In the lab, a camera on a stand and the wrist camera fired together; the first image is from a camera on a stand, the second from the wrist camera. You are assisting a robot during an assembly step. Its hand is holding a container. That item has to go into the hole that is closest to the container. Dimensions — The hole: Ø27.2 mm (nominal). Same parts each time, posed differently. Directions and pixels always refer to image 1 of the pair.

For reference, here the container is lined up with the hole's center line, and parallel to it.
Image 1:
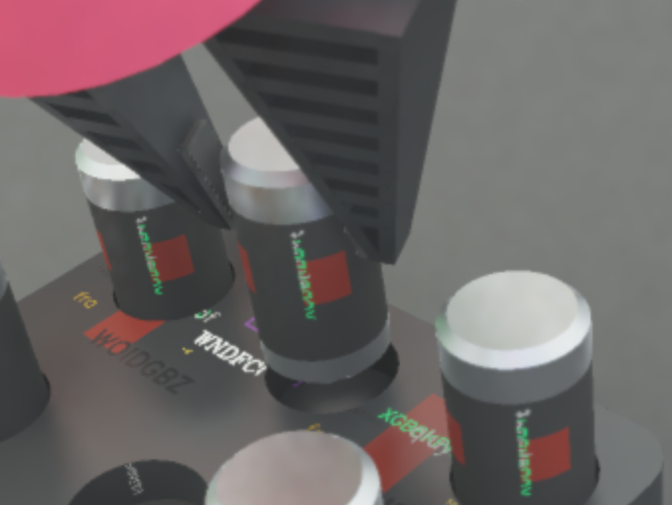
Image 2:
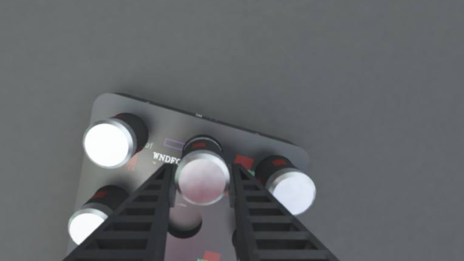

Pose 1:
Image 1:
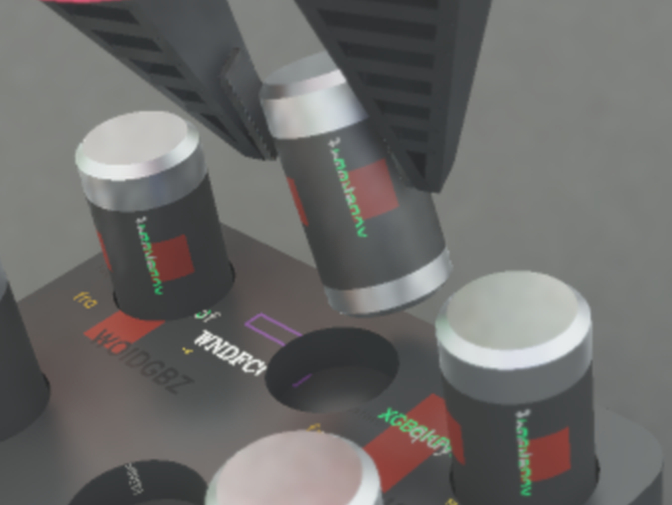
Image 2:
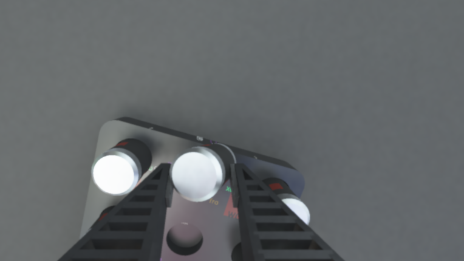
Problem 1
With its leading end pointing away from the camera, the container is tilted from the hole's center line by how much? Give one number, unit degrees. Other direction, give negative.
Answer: -15

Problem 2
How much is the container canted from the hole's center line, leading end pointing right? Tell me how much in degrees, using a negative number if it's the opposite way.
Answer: 8

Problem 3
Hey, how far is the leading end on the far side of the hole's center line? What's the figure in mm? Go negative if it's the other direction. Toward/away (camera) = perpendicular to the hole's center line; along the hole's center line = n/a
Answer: 6

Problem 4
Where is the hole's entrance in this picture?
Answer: (331, 368)
